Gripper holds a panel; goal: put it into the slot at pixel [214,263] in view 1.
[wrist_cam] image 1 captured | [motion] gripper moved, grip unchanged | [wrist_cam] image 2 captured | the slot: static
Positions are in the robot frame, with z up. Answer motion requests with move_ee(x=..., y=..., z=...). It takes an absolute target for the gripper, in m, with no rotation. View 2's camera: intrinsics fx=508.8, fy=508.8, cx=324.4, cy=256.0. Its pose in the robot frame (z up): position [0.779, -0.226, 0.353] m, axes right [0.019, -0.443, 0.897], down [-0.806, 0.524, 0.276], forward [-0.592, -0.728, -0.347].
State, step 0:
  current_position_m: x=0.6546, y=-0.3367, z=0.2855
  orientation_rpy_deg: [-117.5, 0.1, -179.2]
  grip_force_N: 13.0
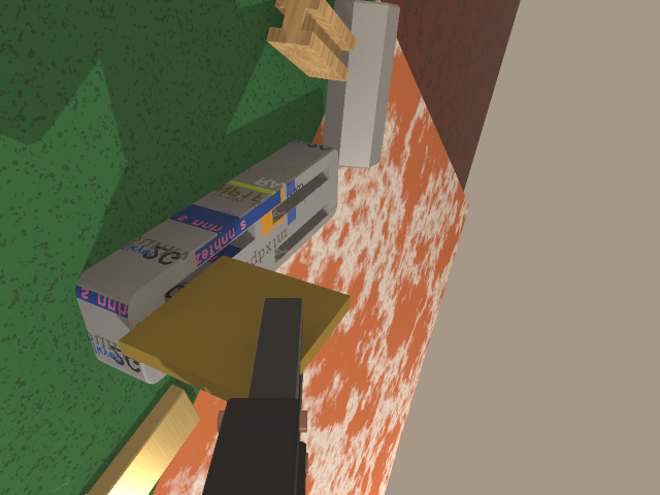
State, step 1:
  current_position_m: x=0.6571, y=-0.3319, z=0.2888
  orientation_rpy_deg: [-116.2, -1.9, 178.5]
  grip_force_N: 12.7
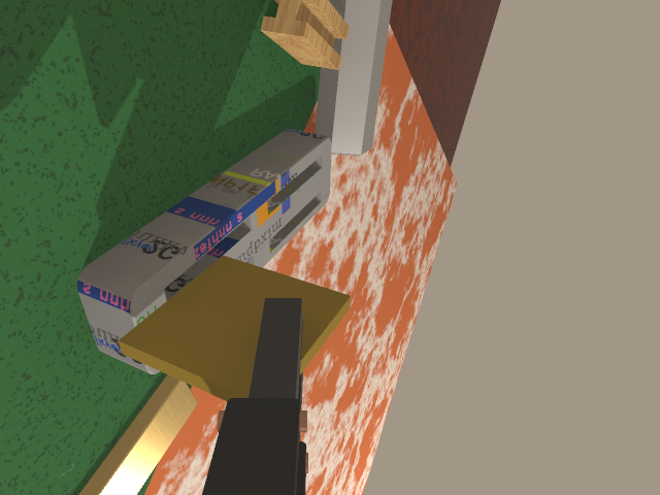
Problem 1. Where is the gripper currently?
x=0.6571, y=-0.3319, z=0.2888
